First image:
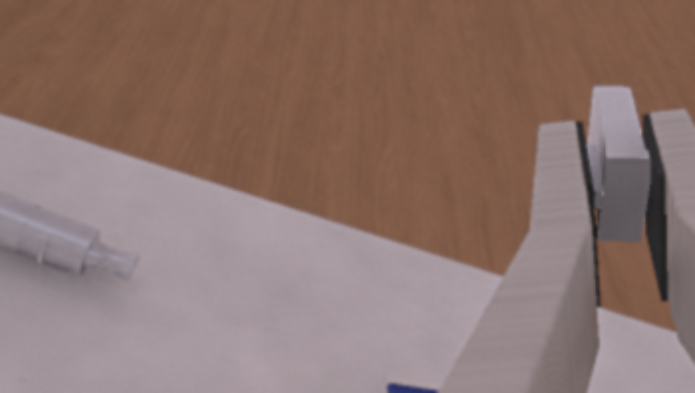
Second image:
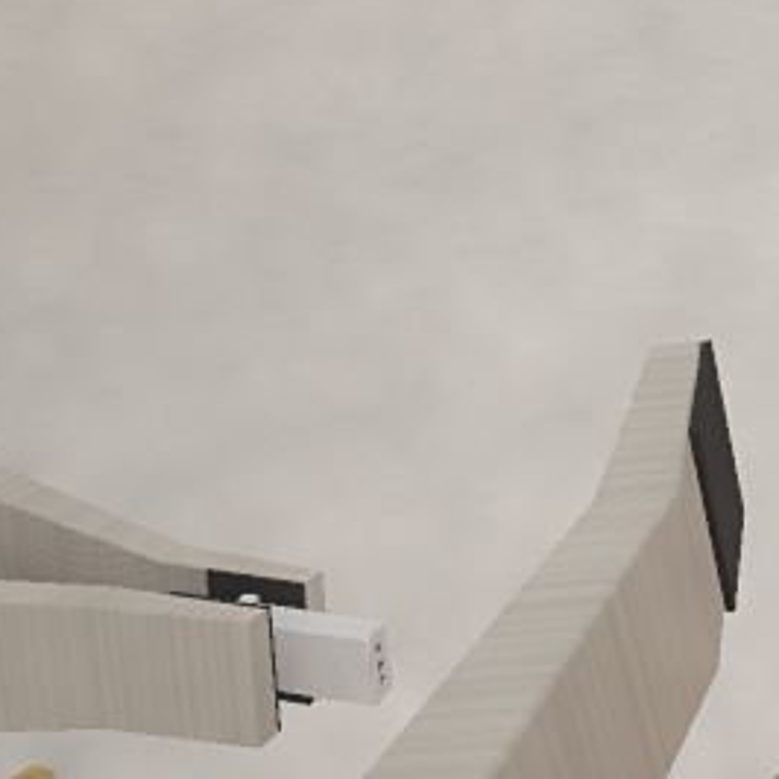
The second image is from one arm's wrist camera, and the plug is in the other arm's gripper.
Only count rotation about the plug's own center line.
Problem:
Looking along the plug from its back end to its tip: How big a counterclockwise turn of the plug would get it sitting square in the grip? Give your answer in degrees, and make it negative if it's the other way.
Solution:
9
